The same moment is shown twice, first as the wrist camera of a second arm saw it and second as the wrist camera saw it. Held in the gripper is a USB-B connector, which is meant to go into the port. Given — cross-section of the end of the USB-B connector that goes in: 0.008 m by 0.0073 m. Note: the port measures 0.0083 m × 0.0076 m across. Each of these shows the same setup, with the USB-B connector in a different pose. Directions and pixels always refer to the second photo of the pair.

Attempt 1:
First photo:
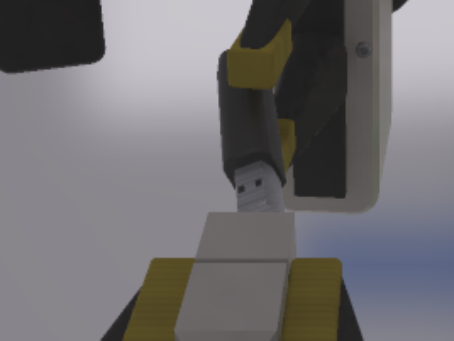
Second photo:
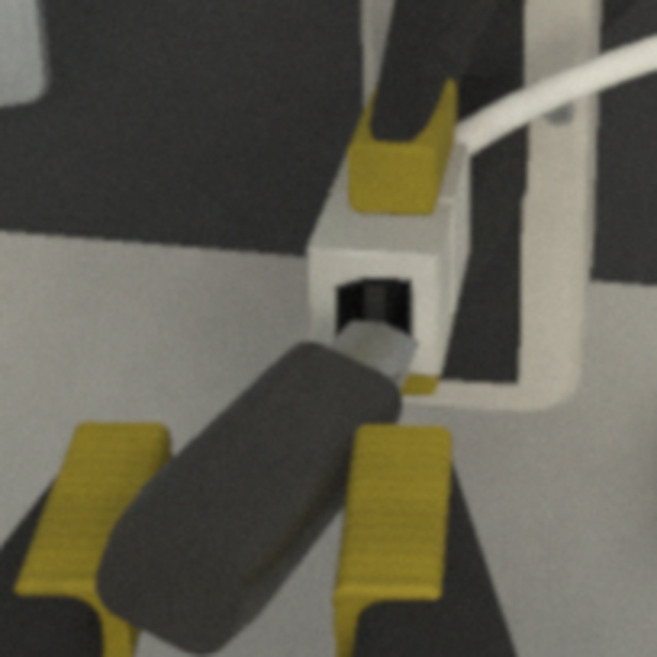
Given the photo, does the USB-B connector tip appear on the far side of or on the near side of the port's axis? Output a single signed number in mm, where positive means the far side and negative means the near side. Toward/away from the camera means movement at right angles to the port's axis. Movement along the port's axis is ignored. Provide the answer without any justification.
-0.7

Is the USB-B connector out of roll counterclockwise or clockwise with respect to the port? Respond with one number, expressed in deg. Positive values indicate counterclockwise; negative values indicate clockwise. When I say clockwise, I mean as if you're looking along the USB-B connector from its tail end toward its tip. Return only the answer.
-19

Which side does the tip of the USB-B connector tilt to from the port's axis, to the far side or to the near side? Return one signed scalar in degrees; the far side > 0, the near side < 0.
8

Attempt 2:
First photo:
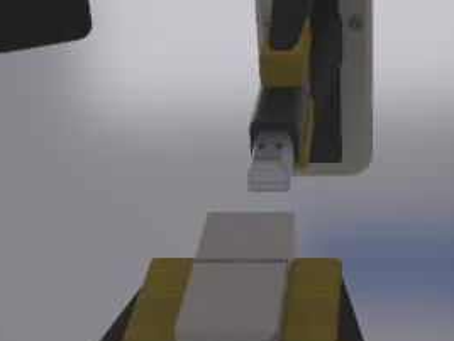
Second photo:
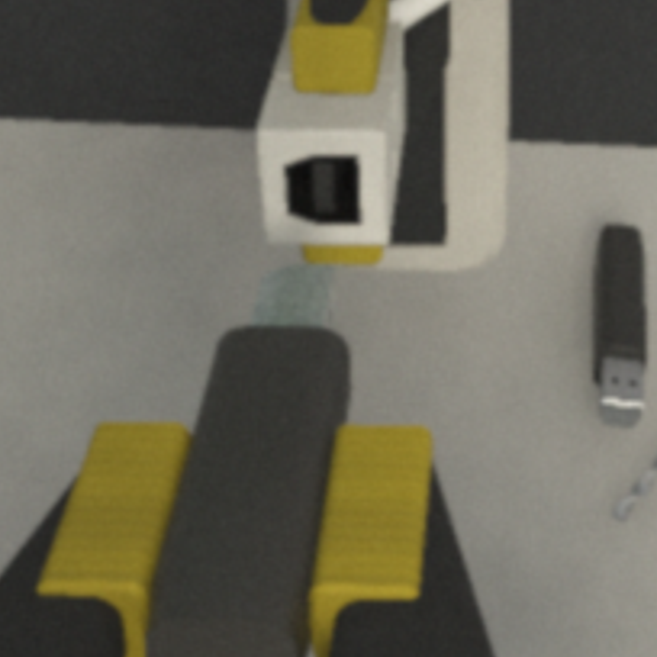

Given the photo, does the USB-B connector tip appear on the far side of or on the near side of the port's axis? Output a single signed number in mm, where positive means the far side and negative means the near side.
0.0

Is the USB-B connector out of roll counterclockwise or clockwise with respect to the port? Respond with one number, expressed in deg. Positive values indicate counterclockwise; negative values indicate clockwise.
0

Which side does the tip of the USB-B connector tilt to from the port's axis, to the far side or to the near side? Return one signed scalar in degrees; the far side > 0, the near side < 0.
0

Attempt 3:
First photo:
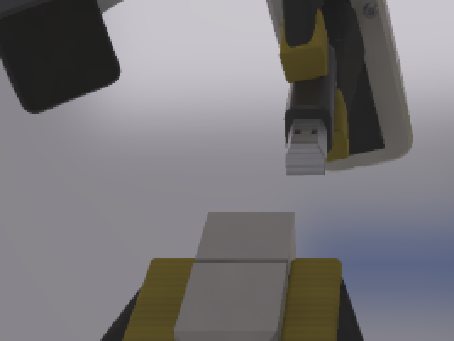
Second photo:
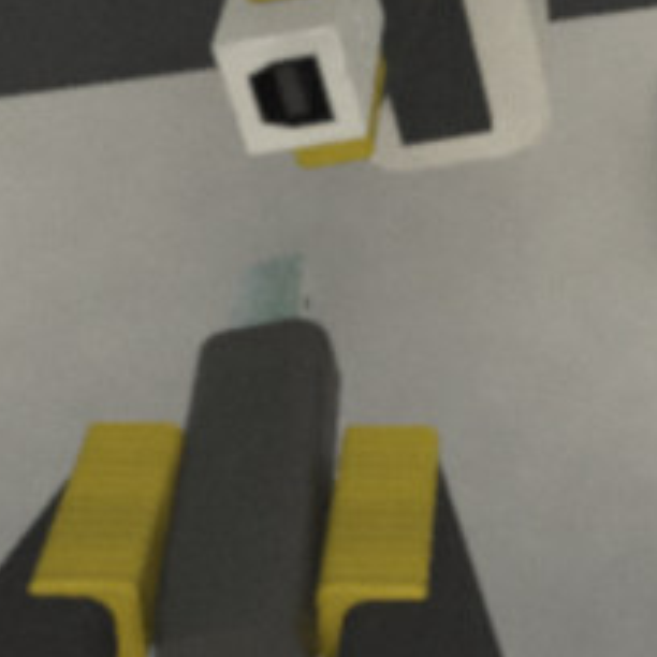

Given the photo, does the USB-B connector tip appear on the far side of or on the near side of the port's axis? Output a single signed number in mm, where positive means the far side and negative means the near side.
6.2

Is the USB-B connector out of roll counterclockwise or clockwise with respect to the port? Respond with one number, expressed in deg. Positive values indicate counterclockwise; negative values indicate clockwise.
0

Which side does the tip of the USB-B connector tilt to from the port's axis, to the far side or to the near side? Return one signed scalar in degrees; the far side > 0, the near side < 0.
2
